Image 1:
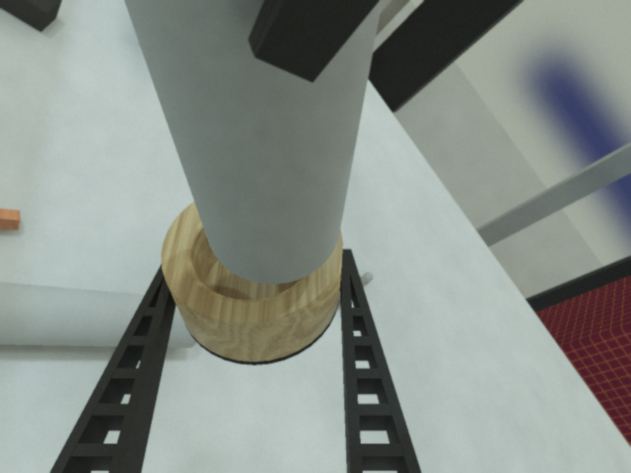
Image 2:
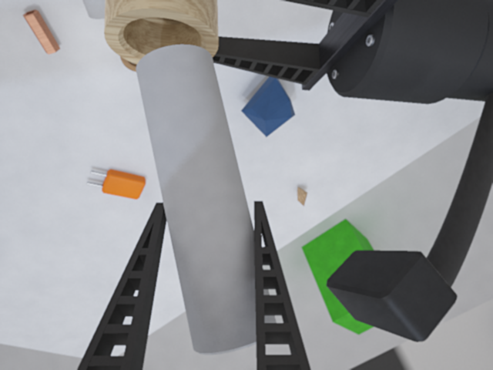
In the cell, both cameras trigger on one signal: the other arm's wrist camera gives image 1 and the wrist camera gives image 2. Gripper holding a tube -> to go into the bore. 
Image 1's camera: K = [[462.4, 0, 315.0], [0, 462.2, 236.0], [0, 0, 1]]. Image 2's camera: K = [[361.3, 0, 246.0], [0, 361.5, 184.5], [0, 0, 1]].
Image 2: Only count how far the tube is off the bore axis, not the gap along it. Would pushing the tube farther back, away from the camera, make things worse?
No
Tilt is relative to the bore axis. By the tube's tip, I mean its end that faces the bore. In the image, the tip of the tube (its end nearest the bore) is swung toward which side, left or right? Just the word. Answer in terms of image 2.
left
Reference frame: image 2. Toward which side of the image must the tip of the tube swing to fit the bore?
Right
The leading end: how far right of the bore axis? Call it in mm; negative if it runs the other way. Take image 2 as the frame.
5
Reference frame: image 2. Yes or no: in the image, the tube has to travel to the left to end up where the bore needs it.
Yes
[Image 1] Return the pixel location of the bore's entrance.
[252, 242]
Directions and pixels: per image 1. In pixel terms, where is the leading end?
[273, 222]
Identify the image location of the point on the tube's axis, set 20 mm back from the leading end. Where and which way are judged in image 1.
[270, 173]
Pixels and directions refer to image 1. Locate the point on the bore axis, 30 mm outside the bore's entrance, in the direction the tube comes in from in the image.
[238, 157]
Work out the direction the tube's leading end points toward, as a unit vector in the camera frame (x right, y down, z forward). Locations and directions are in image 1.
[-0.04, 0.47, 0.88]
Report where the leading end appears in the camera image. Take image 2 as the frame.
[175, 66]
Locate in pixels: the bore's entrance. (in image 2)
[163, 43]
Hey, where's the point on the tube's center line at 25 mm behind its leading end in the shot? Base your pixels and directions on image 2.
[187, 121]
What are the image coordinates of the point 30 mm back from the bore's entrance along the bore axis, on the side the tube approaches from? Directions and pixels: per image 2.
[162, 108]
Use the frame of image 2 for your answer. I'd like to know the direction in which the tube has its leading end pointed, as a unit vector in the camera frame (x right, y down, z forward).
[-0.23, -0.96, 0.15]
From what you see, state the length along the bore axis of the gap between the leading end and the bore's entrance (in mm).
14
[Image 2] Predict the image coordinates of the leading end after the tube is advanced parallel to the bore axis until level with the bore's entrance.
[175, 36]
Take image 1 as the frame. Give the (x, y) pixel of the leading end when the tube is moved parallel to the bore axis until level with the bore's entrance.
[277, 257]
